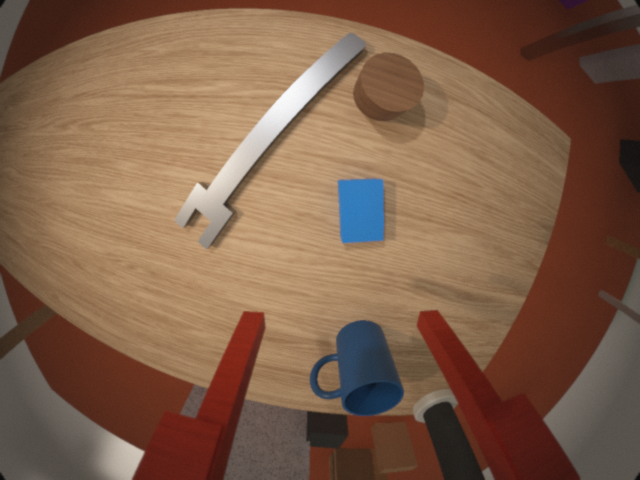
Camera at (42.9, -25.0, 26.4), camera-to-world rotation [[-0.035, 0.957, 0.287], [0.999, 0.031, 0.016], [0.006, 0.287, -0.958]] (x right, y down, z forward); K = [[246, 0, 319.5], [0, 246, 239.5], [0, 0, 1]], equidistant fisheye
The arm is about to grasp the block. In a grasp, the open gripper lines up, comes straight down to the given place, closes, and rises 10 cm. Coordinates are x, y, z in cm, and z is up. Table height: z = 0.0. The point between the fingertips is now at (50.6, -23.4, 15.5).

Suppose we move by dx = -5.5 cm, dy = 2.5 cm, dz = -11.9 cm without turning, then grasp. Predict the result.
The fingers miss it, and close on air.
